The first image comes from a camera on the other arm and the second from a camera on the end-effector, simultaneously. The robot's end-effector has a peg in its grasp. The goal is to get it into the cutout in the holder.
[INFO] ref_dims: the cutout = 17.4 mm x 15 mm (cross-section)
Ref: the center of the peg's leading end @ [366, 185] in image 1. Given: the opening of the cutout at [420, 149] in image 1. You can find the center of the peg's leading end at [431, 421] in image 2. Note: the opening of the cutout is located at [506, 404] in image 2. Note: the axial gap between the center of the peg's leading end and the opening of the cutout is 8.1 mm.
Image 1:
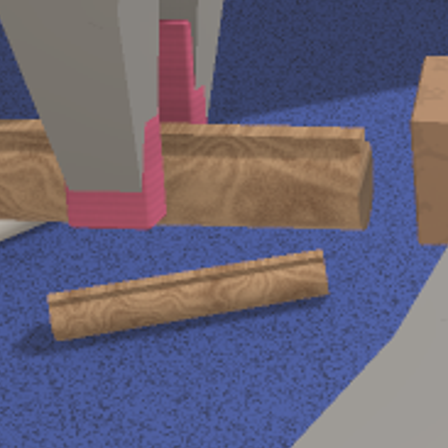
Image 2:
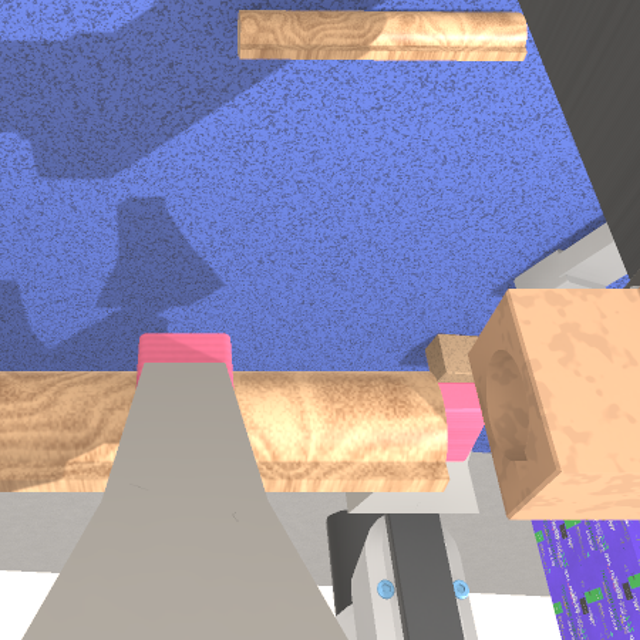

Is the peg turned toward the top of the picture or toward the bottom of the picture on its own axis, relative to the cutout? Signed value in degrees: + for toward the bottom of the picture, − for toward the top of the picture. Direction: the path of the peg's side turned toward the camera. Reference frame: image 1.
-7
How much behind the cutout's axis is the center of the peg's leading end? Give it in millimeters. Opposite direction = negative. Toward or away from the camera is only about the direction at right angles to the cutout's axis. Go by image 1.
-6.9
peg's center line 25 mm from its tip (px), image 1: [215, 181]
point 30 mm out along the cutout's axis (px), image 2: [293, 404]
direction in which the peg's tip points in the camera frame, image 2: [1.00, 0.00, 0.00]
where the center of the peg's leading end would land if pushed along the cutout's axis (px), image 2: [485, 421]
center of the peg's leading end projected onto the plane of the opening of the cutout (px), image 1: [414, 186]
